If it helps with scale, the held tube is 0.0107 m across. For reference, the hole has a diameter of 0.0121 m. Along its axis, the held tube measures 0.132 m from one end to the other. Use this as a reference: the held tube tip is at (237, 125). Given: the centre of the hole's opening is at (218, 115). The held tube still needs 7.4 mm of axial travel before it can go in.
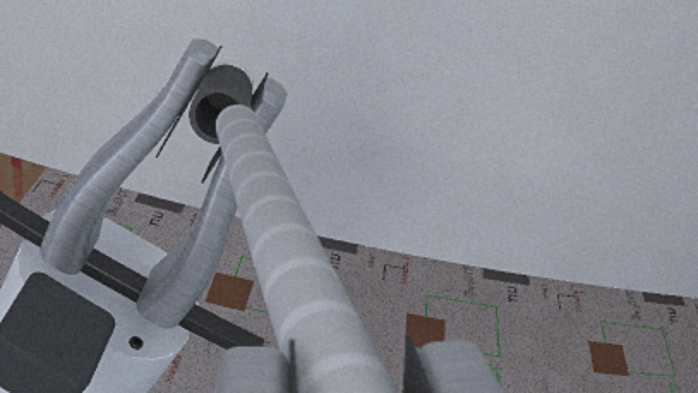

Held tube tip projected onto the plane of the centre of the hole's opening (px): (238, 118)
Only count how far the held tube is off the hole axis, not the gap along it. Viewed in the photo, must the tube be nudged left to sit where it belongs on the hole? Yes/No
Yes
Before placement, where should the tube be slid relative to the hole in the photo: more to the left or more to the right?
It should be slid more to the left.
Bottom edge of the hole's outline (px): (218, 138)
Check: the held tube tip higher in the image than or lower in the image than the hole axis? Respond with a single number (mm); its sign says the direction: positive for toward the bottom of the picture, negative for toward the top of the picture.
0.7
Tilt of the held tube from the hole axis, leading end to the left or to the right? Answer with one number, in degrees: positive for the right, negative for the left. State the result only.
-9
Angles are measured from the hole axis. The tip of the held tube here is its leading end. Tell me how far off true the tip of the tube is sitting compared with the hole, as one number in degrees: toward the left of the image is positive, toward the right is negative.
9°
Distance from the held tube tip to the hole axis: 5.3 mm
